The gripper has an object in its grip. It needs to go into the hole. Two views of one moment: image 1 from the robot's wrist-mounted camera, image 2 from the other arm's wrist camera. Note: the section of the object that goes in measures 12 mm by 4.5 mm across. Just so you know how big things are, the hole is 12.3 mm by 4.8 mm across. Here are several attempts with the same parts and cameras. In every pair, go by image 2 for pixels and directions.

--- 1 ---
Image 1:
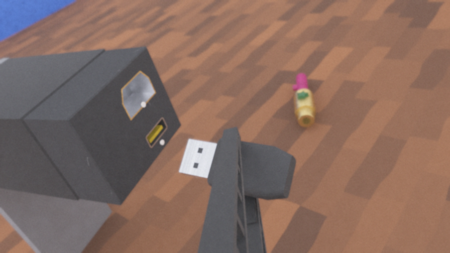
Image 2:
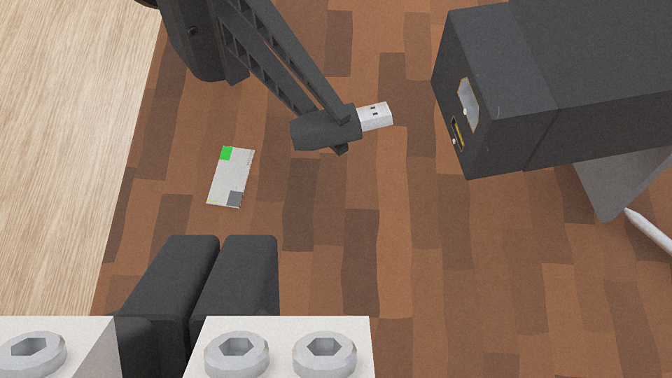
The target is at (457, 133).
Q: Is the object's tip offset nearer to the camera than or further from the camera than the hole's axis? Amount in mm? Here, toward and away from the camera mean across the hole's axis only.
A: further, 6.6 mm
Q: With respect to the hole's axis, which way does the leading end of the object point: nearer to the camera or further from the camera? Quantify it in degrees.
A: nearer, 7 degrees
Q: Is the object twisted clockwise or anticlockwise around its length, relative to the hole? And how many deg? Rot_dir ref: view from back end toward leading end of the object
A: anticlockwise, 31 degrees
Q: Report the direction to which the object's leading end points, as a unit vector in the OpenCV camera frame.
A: [0.97, -0.23, -0.02]

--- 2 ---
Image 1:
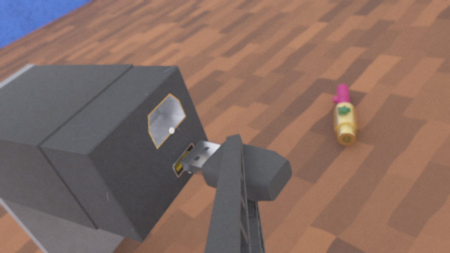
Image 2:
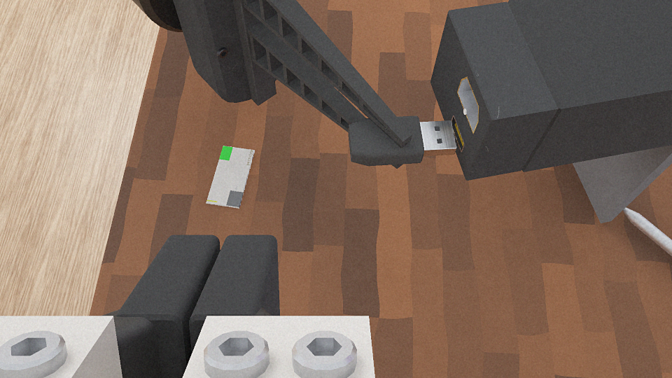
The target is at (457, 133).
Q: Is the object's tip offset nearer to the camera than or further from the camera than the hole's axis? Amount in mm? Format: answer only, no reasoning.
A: nearer, 1.9 mm
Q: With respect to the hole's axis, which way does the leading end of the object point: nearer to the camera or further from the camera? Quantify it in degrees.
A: nearer, 4 degrees
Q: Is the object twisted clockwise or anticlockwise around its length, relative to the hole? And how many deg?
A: 0 degrees
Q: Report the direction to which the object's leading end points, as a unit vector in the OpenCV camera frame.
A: [1.00, -0.06, 0.05]

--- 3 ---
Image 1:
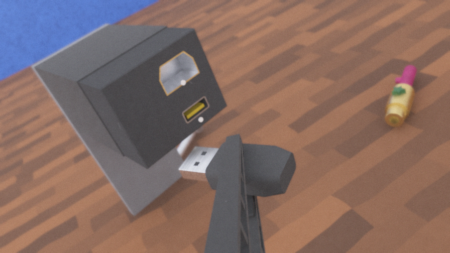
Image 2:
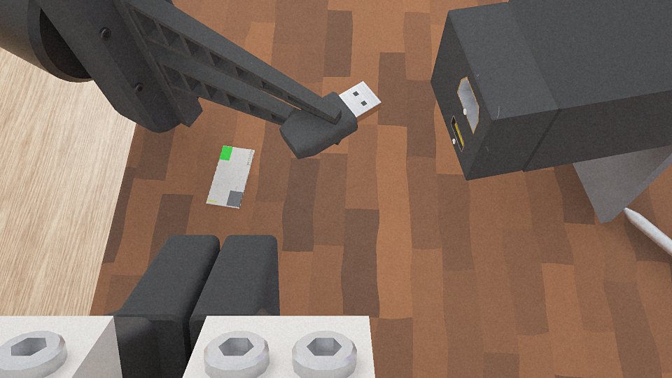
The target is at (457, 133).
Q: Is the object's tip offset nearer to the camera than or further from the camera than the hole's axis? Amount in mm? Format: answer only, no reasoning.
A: further, 13.9 mm
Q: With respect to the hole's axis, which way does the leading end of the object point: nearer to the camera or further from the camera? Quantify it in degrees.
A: further, 8 degrees
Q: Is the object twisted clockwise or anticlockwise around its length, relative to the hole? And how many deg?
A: 0 degrees
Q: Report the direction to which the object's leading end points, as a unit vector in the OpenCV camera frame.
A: [0.83, -0.52, 0.20]

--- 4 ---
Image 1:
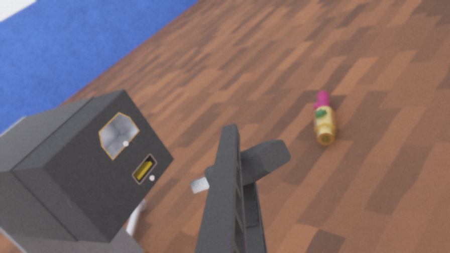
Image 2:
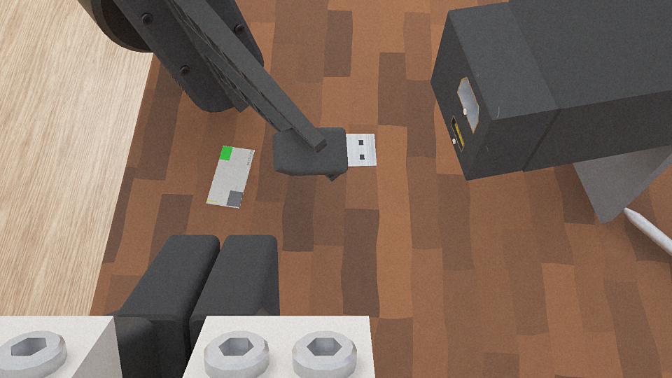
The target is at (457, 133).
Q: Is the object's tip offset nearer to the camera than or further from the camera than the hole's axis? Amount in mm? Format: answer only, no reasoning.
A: further, 6.9 mm
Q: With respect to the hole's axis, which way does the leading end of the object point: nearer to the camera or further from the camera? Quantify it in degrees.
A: further, 13 degrees
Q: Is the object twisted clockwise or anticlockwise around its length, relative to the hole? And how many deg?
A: clockwise, 24 degrees
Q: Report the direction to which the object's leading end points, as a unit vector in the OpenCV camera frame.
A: [0.94, -0.04, 0.33]
